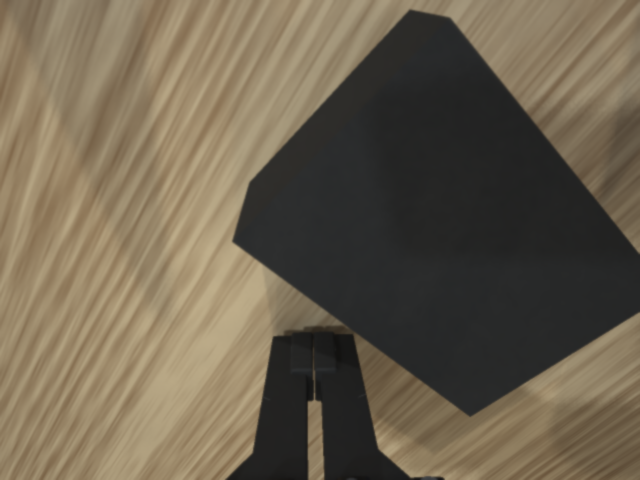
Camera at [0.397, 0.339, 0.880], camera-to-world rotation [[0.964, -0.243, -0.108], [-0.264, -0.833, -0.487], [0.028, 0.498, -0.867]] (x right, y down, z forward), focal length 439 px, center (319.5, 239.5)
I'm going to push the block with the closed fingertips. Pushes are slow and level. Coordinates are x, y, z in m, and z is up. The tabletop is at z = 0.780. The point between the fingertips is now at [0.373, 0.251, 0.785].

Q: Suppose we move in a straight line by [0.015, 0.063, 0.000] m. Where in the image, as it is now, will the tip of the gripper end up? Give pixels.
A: [300, 123]

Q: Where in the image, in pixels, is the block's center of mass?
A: [442, 233]

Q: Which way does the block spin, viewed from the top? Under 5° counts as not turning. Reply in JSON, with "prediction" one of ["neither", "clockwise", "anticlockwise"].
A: {"prediction": "clockwise"}

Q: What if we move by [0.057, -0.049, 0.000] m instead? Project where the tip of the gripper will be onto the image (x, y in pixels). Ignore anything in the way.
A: [518, 414]

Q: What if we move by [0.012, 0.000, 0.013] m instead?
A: [356, 372]

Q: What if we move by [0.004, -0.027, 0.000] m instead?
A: [346, 404]

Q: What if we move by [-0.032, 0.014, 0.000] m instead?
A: [191, 336]
